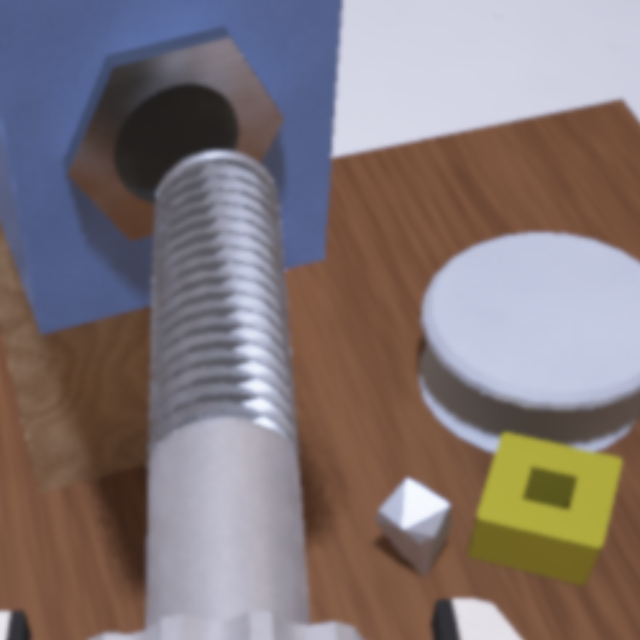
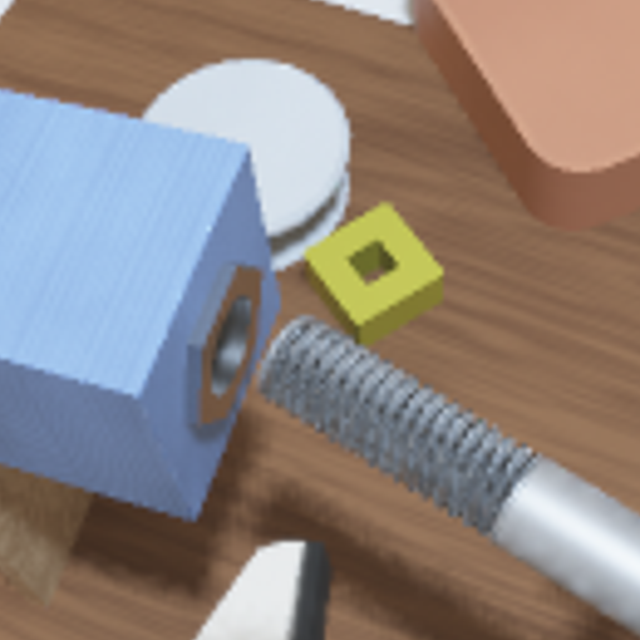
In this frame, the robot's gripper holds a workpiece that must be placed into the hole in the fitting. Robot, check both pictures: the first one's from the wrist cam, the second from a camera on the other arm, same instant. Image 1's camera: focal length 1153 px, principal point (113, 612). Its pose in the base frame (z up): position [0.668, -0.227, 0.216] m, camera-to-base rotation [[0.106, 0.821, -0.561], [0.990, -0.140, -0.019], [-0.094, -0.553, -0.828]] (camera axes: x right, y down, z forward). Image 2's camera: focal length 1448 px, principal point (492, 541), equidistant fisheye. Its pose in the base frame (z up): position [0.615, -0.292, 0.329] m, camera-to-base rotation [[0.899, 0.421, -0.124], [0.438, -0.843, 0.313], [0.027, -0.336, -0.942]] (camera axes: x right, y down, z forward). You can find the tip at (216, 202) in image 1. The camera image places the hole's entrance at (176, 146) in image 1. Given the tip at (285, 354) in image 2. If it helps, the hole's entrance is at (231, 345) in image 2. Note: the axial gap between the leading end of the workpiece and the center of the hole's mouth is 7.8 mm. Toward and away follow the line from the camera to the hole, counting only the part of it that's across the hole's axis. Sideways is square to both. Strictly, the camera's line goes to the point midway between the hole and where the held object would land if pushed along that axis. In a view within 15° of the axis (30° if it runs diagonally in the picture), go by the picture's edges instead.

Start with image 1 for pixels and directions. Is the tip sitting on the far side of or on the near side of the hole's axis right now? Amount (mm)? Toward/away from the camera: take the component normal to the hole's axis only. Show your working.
Image 1: tip at (216, 202), hole at (176, 146)
Image 2: tip at (285, 354), hole at (231, 345)
Let g be the gap along the axis, d the offset away from image 1's camera, and s the offset to the right in image 1
s ≈ 1.0 mm
In image 1 it looks 8.3 mm out along the axis: 0.61 g + 0.8 d = 8.3
In image 2 it looks 8.7 mm out along the axis: 0.96 g + 0.28 d + 0.01 s = 8.7
Solving: g = 7.7 mm, d = 4.5 mm
=> Far side, 4.5 mm

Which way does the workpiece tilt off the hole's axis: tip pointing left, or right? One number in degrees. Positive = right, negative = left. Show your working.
Tip at (216, 202)
50 mm back along its center line: (224, 508)
If it were straight, that would be at (371, 491)
The difference has a component of 135.9 px left
At about 9.97 px/mm, that's 135.9 / 9.97 = 13.6 mm
Its rear end leans asin(13.6 / 50) = 16° that way, so its tip points right
=> 16

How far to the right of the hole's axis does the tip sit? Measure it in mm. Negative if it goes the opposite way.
1.0
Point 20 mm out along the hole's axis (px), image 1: (227, 242)
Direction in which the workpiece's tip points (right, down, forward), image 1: [0.03, -0.82, 0.57]
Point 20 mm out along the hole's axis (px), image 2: (350, 377)
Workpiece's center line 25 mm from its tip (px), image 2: (413, 434)
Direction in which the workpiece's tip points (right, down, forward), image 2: [-0.83, -0.53, 0.18]
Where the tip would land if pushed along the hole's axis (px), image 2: (240, 342)
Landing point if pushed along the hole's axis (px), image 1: (197, 167)
